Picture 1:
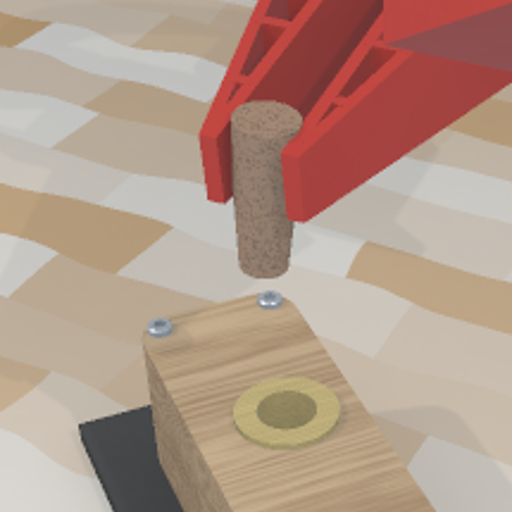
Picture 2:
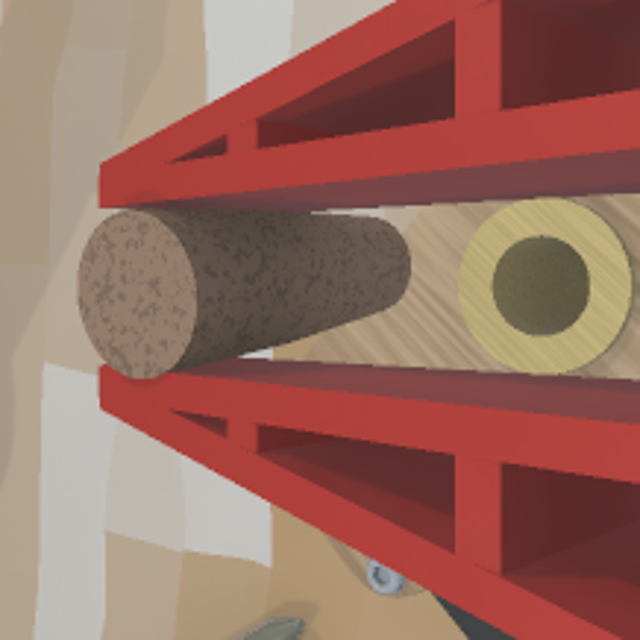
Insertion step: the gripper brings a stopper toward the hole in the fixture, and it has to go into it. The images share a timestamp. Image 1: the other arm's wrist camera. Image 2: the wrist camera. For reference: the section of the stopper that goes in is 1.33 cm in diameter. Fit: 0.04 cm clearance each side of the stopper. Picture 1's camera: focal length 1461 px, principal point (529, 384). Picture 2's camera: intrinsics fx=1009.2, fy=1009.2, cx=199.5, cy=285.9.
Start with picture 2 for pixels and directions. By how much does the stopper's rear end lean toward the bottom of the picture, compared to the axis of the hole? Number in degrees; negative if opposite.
5
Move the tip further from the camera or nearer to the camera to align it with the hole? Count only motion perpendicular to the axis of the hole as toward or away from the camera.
nearer
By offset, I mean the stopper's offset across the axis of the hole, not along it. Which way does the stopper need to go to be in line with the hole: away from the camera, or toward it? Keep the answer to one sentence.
It needs to go toward the camera.
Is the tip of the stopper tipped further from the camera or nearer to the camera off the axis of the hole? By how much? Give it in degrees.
0 deg
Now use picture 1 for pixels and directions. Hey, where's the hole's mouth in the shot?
(286, 409)
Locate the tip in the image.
(264, 264)
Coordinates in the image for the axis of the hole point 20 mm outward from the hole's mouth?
(282, 341)
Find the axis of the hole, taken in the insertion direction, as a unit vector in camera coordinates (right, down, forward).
[-0.05, 0.78, 0.63]
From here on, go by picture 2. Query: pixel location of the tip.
(368, 264)
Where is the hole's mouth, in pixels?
(539, 286)
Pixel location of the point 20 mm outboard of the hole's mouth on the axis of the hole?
(473, 285)
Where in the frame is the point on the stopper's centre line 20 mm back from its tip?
(254, 279)
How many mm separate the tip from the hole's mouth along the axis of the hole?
41.6 mm
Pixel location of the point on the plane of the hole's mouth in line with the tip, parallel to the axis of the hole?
(527, 269)
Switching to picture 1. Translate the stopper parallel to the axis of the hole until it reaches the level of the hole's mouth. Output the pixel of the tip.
(274, 411)
